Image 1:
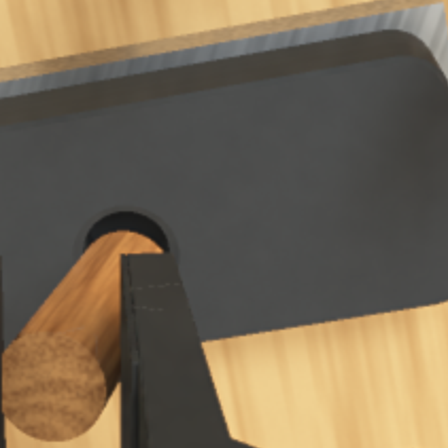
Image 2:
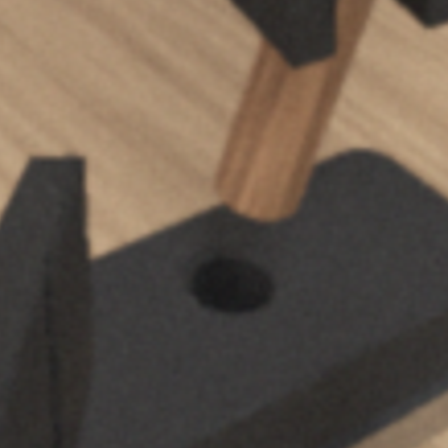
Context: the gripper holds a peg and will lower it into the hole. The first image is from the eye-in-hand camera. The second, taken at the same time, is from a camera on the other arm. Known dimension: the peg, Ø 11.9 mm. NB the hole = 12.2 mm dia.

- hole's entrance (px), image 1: (126, 255)
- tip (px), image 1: (125, 276)
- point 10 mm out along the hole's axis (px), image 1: (124, 285)
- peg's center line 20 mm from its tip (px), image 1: (91, 326)
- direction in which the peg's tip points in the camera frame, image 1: [0.22, -0.13, 0.97]
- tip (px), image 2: (256, 189)
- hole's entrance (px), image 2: (232, 278)
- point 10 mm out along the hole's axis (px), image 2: (237, 221)
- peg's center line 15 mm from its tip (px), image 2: (288, 100)
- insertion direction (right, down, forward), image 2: [-0.09, 0.89, 0.45]
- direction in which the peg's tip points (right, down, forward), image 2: [-0.29, 0.84, 0.46]
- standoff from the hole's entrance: 19.1 mm
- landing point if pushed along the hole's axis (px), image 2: (246, 302)
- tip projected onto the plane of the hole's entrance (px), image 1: (129, 220)
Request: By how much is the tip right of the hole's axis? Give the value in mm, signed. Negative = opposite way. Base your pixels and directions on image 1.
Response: 0.1
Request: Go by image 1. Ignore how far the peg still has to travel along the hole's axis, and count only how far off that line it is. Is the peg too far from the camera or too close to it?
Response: Too close to the camera, by 5.3 mm.
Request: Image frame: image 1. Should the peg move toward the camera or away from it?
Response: away
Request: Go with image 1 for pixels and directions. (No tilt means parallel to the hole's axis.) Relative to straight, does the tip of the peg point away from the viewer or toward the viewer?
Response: away
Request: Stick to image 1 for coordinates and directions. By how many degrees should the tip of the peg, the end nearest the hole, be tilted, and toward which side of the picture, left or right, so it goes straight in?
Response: 10° to the left
